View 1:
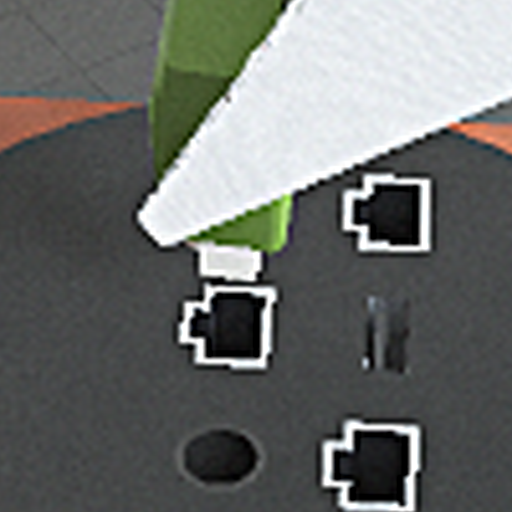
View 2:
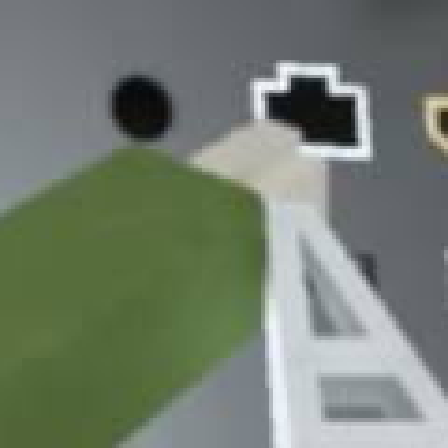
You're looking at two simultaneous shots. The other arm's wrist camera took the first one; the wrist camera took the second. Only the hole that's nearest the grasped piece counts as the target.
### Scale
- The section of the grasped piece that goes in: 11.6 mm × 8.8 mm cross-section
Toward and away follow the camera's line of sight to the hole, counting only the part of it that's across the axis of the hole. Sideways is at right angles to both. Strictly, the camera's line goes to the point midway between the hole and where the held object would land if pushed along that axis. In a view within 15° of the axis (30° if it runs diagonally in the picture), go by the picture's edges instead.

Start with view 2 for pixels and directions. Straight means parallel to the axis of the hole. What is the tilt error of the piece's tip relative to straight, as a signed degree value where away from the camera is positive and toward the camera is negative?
-12.3°

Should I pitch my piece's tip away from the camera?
Yes.

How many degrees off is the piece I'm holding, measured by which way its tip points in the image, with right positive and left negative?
18.2°

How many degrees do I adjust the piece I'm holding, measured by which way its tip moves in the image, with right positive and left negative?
-18.2°

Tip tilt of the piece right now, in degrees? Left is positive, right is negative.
-18.2°

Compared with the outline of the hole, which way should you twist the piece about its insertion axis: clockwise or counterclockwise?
Twist it counterclockwise.
